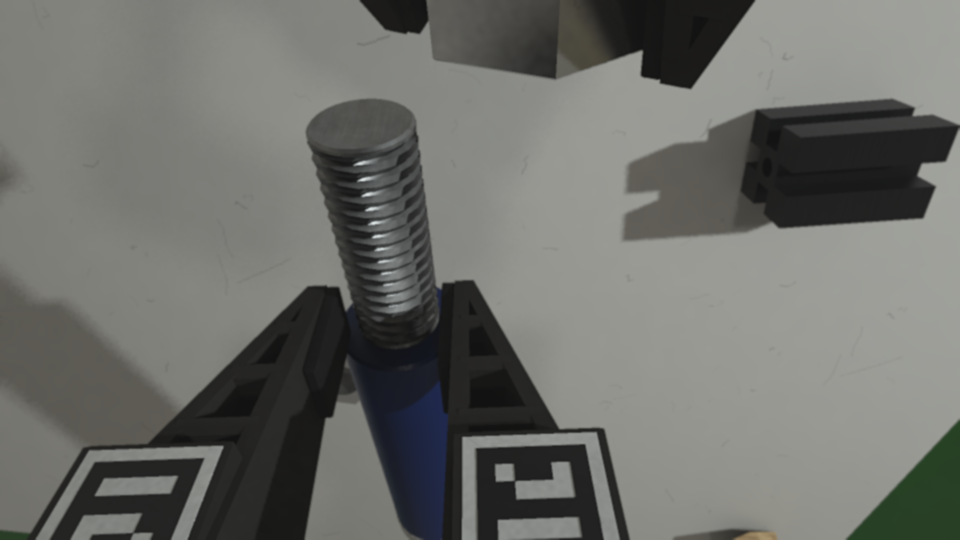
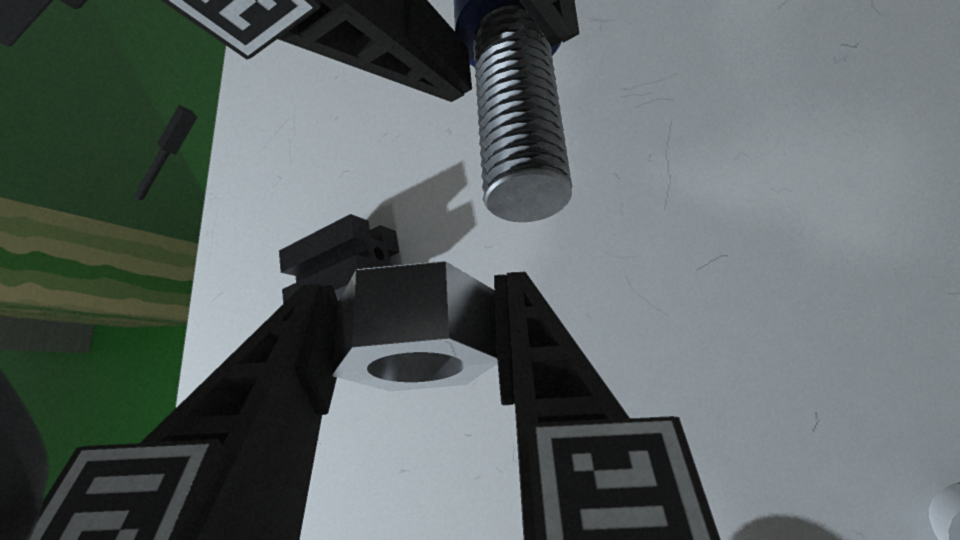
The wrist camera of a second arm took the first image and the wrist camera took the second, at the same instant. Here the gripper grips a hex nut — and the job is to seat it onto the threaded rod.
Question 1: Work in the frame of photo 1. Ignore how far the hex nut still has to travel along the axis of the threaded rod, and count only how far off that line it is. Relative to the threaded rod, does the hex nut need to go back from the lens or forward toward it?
Back from the lens, 2.7 mm.

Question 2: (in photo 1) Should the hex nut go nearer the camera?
No

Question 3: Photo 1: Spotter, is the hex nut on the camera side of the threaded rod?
Yes

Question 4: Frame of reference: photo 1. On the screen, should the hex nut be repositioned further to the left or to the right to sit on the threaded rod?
It should be repositioned further to the left.
